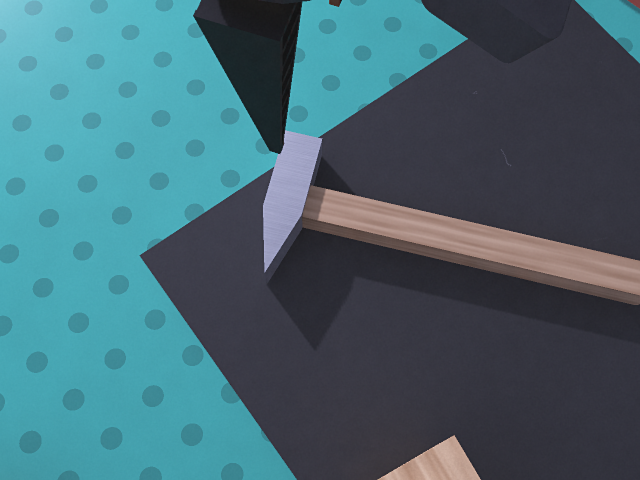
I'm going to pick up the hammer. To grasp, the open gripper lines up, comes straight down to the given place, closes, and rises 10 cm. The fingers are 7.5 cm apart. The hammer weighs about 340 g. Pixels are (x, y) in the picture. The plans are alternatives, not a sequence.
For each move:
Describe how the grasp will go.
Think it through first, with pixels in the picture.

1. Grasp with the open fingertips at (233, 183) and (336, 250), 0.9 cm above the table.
Way in: clear.
The fingers overlap it by 1.4 cm from their tips.
Width at the pads: 2.4 cm
Once gripped, the pads press on it about 10° from head-on.
Weight: about 340 g
Center of mass: (313, 202), 2.0 cm horizontally from the middle of where it's gripped
The pads can hold that.
Answer: It's held firmly, and lifts cleanly.

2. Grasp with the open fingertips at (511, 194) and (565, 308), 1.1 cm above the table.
Way in: clear.
The fingers overlap it by 0.7 cm from their tips.
Width at the pads: 2.6 cm
Once gripped, the pads press on it about 30° from head-on.
Weight: about 340 g
Center of mass: (313, 202), 14.0 cm horizontally from the middle of where it's gripped
That's more twist than the pads can resist.
Answer: It swings in the fingers, since they grip too far from its center of mass.

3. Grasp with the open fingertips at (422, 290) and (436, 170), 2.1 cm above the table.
Way in: clear.
Between the pads: nothing. They close 0.4 cm short of it.
Answer: The fingers miss it, and close on air.

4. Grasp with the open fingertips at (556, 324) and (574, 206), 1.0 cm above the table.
Way in: clear.
The fingers overlap it by 0.7 cm from their tips.
Width at the pads: 2.0 cm
Once gripped, the pads press on it head-on.
Weight: about 340 g
Center of mass: (313, 202), 15.2 cm horizontally from the middle of where it's gripped
That's more twist than the pads can resist.
Answer: It swings in the fingers, since they grip too far from its center of mass.

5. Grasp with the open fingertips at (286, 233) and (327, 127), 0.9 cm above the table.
Way in: a finger hits the hammer at (288, 229).
Answer: A finger hits the hammer on the way in.

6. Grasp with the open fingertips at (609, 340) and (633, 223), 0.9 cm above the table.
Way in: clear.
The fingers overlap it by 0.8 cm from their tips.
Width at the pads: 2.0 cm
Once gripped, the pads press on it about 5° from head-on.
Weight: about 340 g
Center of mass: (313, 202), 18.6 cm horizontally from the middle of where it's gripped
That's more twist than the pads can resist.
Answer: It swings in the fingers, since they grip too far from its center of mass.
